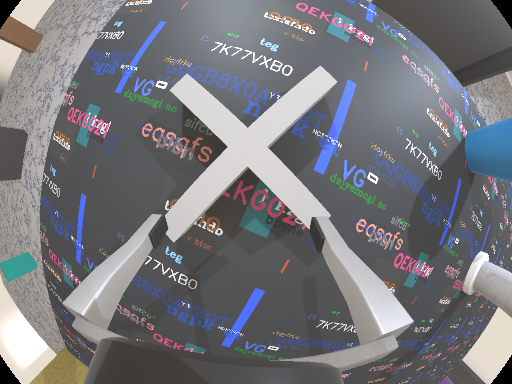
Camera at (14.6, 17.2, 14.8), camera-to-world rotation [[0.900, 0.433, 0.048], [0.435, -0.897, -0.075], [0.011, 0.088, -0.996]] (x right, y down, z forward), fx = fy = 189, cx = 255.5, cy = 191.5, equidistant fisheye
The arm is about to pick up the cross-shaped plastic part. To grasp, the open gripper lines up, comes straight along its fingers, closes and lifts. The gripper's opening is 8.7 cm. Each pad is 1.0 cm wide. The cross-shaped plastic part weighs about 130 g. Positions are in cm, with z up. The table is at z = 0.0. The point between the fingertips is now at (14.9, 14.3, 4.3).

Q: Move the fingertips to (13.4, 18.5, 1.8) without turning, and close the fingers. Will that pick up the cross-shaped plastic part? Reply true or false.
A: true
